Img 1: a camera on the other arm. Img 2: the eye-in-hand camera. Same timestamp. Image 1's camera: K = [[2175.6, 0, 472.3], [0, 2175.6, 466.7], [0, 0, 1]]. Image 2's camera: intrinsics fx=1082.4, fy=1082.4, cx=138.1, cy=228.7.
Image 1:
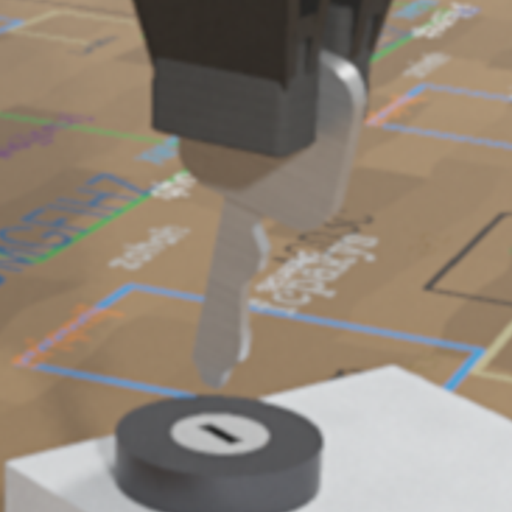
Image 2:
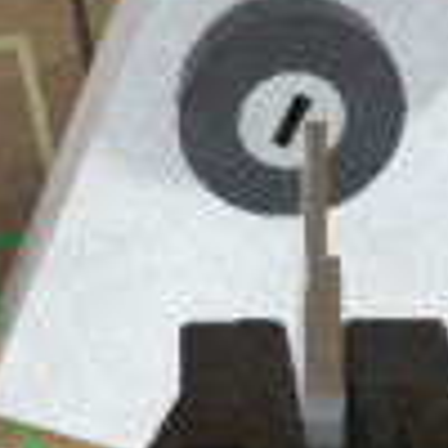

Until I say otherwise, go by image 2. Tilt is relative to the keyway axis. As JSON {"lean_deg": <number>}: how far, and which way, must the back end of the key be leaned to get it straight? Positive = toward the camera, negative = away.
{"lean_deg": 10}

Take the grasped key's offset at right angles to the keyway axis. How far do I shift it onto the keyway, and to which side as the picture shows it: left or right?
2.4 mm to the left

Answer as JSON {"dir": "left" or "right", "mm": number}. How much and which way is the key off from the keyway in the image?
{"dir": "right", "mm": 2.4}

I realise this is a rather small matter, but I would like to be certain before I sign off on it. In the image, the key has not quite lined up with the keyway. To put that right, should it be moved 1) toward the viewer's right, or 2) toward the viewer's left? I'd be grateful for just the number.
2

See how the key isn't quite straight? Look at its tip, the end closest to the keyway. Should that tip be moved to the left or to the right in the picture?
Left

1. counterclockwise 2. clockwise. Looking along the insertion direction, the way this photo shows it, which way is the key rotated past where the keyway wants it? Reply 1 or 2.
1

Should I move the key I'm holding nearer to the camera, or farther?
I should move it farther.

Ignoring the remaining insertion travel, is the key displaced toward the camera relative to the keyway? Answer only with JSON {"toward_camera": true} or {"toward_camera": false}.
{"toward_camera": true}

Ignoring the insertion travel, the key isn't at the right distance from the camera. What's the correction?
Move it farther from the camera.
